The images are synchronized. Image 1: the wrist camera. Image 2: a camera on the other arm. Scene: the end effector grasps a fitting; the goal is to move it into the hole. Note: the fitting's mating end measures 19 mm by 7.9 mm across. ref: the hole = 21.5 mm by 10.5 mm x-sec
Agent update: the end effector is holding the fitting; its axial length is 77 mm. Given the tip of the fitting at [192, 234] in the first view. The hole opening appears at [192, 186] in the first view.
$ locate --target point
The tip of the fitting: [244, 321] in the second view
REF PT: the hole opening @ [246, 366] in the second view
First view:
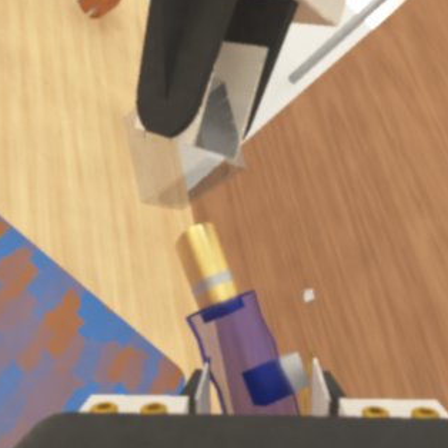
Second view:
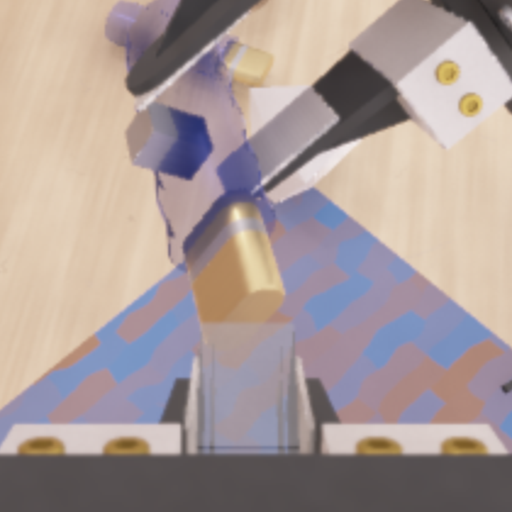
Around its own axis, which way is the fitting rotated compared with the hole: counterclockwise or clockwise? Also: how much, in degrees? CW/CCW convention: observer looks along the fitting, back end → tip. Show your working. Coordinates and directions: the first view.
Across its tip, its midline runs from [178, 238] to [206, 230]
Matched to the hole, that would run from [182, 236] to [202, 233]
So it's rolled about 33° counterclockwise
=> 33° counterclockwise
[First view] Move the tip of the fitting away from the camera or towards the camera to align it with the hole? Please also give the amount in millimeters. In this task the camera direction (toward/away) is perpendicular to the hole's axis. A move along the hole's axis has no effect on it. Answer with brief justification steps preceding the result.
The first view: tip at [192, 234], hole at [192, 186]
The second view: tip at [244, 321], hole at [246, 366]
Let g be the gap along the axis, d the offset away from the first view's camera, and s the offset to the right in the first view
s ≈ -2.8 mm
In the first view it looks 11.3 mm out along the axis: 0.91 g + 0.42 d = 11.3
In the second view it looks -0.2 mm across the axis (right is positive): -0.74 d - 0.67 s = -0.2
Solving: g = 11.1 mm, d = 2.8 mm
=> 2.8 mm towards
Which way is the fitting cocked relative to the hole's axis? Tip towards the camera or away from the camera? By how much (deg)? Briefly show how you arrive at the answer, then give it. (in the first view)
If it were straight, the fitting would be seen about 70° from end-on
It's seen about 79° from end-on
Its back end leans 79 - 70 = 9° away from the camera, so its tip points towards the camera
=> 9° towards
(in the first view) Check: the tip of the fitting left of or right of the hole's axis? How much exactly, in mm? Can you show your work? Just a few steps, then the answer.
Tip at [192, 234], hole at [192, 186]
Gap along the axis ≈ 11.2 mm
Pushed straight in, it lands at [182, 193]
Its miss has a component of 11.0 px left
Scale that way ≈ 4.0 px/mm
Offset = 11.0 / 4.0 = 2.8 mm
=> 2.8 mm left
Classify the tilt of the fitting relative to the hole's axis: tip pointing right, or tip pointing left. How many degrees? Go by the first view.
8° left
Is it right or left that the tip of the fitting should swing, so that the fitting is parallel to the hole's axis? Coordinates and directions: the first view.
Right
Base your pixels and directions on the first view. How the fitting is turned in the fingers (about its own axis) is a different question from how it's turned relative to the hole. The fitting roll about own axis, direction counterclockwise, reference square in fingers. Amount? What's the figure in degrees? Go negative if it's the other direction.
-20
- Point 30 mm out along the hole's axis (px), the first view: [219, 301]
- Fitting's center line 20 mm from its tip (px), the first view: [221, 309]
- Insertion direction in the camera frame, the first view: [-0.23, -0.95, 0.18]
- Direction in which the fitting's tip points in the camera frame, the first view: [-0.36, -0.93, 0.01]
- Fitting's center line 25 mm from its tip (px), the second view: [214, 211]
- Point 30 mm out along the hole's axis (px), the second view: [245, 220]
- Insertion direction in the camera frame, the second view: [0.00, 0.80, -0.60]
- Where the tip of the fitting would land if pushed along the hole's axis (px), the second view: [245, 379]
